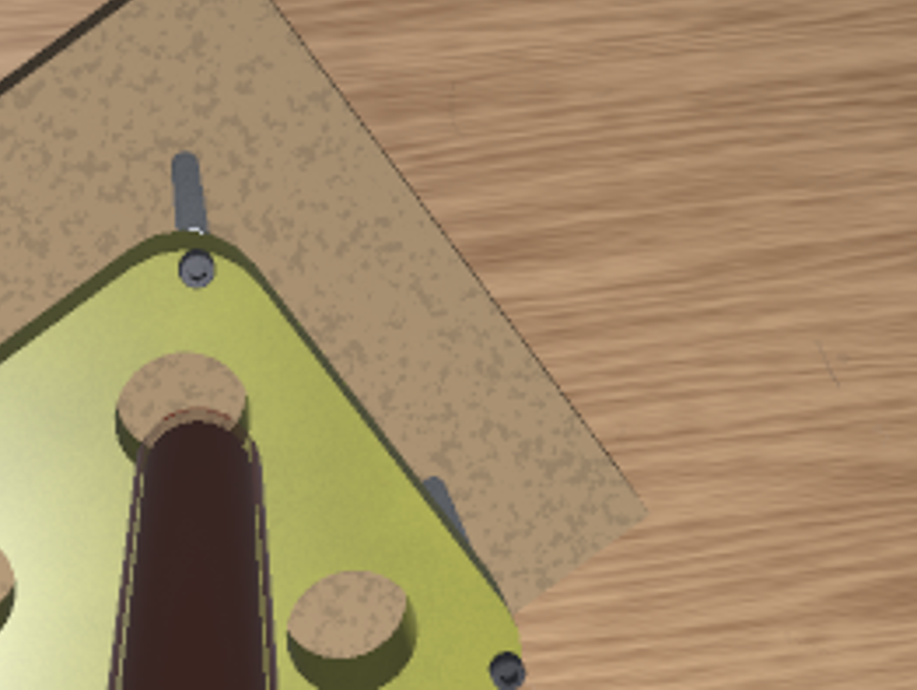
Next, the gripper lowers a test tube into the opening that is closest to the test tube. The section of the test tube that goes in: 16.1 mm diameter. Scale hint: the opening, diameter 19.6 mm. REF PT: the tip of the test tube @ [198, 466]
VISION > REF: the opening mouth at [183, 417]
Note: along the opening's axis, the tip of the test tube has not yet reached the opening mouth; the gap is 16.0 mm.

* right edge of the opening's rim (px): [250, 411]
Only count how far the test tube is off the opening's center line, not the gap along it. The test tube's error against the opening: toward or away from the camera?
Toward
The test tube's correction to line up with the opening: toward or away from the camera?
Away
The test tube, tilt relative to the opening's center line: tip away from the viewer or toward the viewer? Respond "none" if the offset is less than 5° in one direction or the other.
none
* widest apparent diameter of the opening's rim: 137 px
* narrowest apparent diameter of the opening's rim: 129 px
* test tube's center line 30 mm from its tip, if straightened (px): [215, 664]
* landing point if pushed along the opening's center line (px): [192, 393]
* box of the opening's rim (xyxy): [114, 352, 250, 483]
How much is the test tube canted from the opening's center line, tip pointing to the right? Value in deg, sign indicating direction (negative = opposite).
4
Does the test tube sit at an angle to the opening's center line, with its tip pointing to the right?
yes
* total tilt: 5°
